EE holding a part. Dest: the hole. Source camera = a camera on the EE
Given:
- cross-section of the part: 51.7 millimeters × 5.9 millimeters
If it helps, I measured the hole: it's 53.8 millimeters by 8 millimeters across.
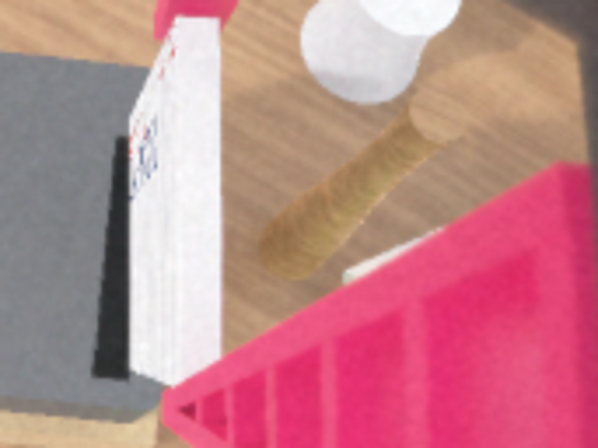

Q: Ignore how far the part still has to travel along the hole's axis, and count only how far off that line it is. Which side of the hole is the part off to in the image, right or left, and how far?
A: Right, 3 mm
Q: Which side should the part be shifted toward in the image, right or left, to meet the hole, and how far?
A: Left, 3 mm
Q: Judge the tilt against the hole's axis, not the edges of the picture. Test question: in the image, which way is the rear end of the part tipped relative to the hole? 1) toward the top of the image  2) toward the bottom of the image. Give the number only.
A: 2
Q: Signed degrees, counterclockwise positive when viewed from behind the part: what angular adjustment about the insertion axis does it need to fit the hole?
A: -6
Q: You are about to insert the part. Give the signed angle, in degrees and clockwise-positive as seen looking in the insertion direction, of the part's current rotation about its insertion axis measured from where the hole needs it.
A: -6°
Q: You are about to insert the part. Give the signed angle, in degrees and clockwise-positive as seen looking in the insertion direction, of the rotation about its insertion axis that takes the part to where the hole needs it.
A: +6°
